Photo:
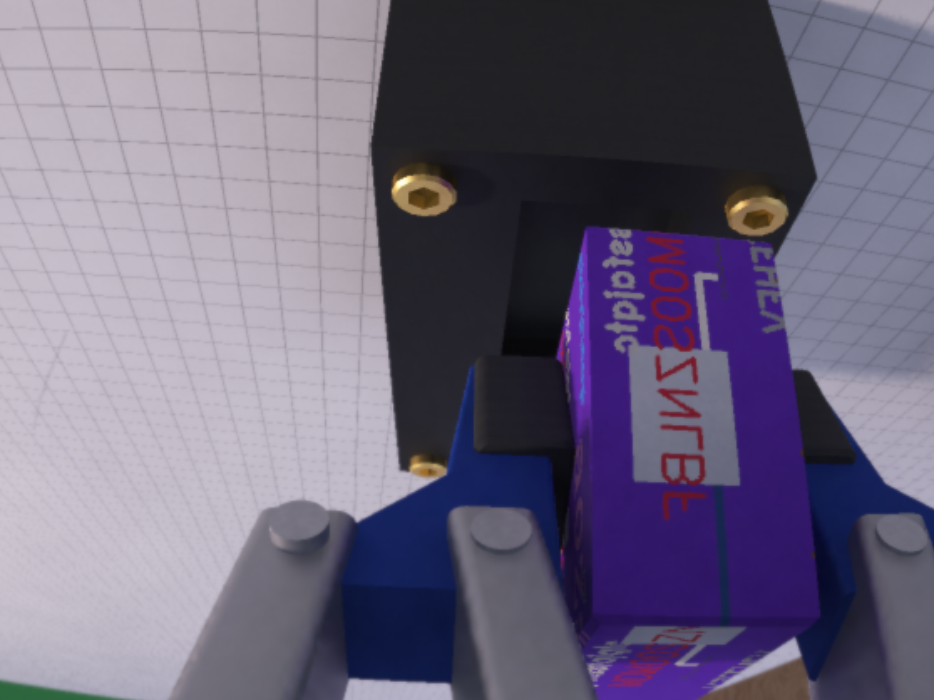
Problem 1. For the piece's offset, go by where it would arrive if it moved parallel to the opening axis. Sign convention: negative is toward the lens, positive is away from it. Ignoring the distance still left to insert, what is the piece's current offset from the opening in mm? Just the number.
-10.0
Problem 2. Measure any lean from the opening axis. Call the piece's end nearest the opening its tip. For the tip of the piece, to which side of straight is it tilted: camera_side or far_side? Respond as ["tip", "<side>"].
["tip", "far_side"]
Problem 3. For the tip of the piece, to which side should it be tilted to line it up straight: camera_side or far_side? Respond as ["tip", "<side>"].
["tip", "camera_side"]
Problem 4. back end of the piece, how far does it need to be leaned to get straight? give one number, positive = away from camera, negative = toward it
+2°
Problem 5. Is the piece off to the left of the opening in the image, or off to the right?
It's off to the right.
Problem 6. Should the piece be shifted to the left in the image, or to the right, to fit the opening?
It should be shifted to the left.
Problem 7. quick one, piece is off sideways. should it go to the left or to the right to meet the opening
to the left
